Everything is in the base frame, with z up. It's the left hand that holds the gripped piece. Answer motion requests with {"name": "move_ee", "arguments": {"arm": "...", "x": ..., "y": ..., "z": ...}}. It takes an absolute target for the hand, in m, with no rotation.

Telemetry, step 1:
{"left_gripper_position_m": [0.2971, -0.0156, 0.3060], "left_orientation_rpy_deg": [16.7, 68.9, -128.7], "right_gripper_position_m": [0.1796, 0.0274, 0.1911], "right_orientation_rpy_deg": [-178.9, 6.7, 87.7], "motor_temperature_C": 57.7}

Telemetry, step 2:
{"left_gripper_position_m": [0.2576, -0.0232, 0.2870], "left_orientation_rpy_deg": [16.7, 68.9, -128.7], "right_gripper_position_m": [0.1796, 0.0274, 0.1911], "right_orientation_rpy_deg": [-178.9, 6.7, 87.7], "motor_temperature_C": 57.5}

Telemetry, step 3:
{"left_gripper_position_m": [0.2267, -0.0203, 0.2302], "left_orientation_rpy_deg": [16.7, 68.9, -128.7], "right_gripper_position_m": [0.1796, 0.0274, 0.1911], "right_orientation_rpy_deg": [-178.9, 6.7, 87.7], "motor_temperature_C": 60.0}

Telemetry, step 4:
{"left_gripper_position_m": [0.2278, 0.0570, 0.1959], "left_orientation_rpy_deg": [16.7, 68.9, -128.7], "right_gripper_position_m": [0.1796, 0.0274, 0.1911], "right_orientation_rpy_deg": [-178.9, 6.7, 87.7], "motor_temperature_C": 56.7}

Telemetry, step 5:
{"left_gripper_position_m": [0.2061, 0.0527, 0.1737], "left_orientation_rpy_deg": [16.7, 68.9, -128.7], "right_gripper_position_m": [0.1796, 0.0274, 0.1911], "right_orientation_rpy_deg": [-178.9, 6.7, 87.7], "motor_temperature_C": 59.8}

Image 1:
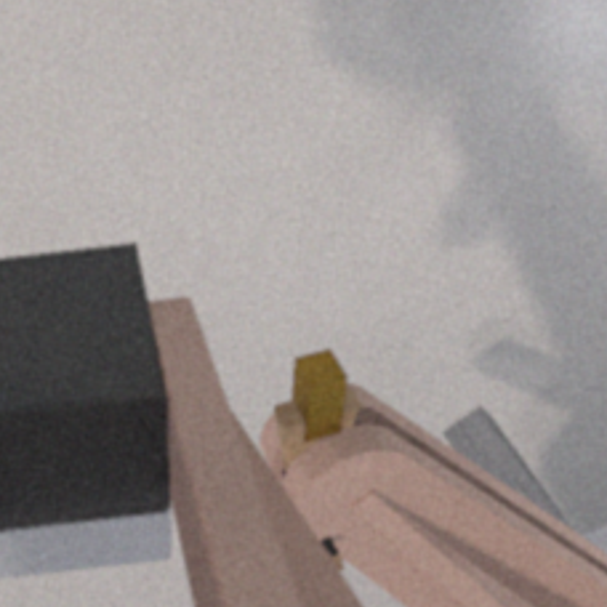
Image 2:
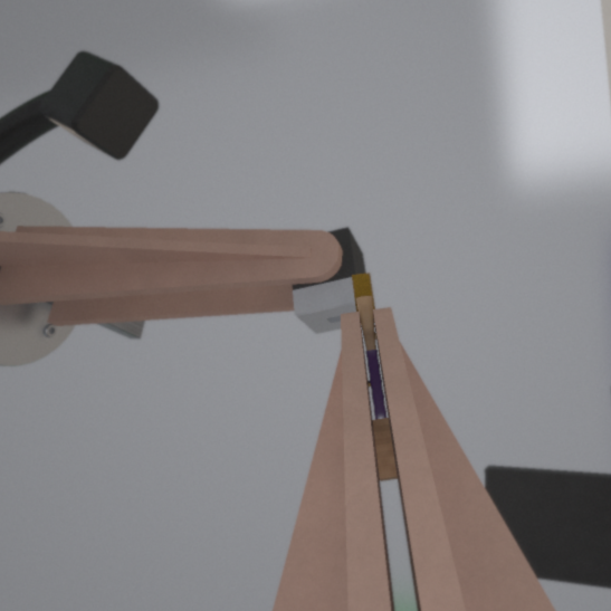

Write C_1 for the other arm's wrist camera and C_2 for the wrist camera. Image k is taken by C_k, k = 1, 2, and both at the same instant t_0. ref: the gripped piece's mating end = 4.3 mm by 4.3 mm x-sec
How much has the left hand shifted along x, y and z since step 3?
[-0.0206, 0.0730, -0.0565]

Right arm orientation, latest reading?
[-178.9, 6.7, 87.7]
